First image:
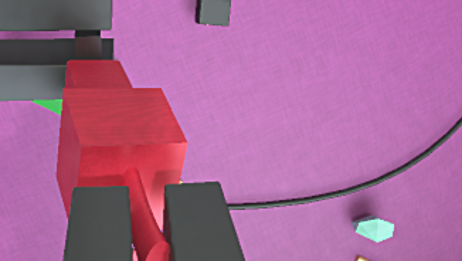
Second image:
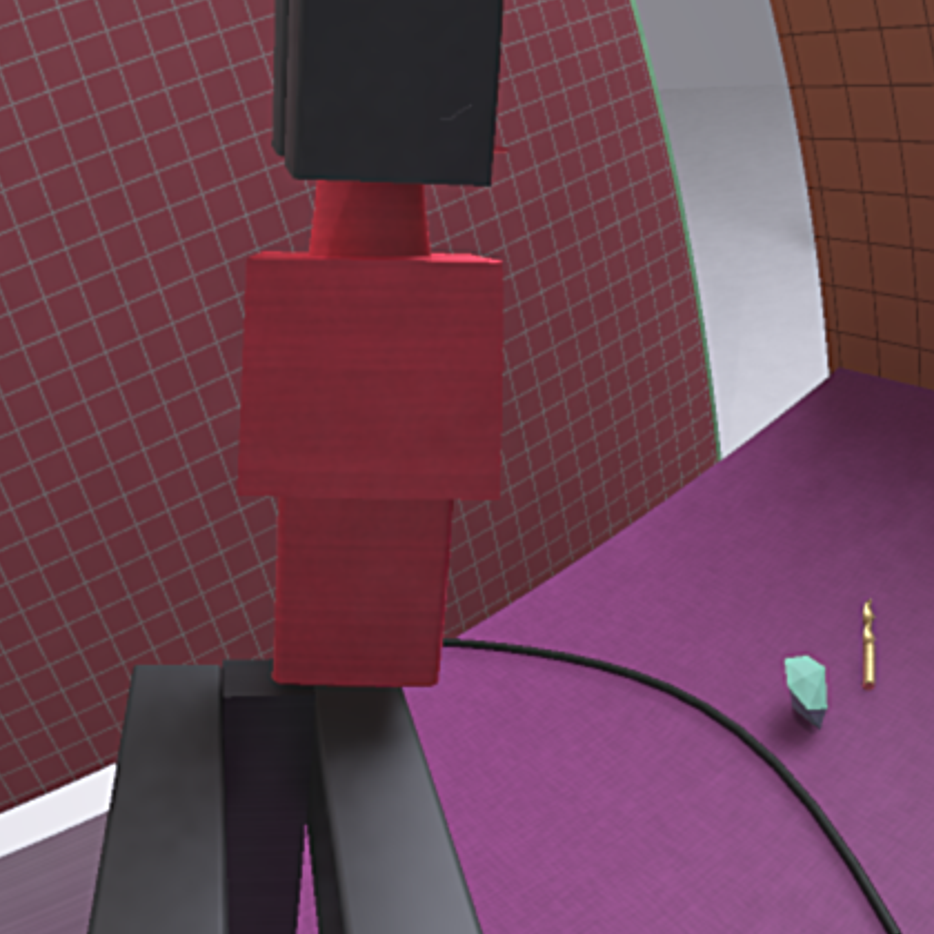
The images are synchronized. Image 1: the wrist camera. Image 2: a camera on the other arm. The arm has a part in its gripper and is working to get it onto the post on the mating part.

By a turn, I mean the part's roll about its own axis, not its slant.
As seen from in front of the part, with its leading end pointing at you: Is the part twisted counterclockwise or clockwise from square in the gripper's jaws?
counterclockwise

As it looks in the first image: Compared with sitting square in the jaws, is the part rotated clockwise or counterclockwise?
clockwise

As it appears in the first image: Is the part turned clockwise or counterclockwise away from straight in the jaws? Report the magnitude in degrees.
7° clockwise
